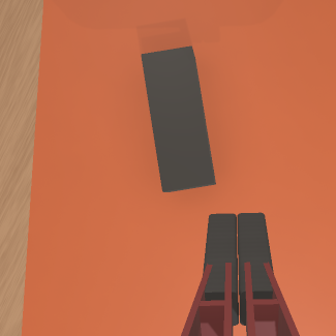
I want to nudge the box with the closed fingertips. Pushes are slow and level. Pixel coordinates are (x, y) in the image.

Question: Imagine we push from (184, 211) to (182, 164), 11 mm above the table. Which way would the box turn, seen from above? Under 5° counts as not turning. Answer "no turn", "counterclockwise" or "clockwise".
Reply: no turn
